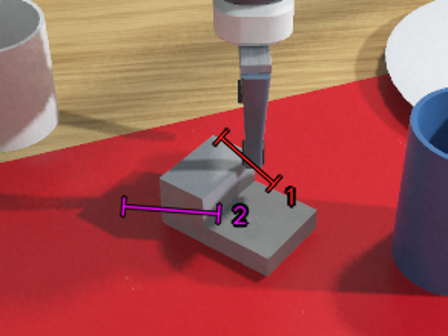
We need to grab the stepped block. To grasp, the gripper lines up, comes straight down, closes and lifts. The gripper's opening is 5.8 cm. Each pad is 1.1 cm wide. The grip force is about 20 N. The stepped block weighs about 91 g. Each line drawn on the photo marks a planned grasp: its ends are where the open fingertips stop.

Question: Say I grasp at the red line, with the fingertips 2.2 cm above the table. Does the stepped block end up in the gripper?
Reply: No
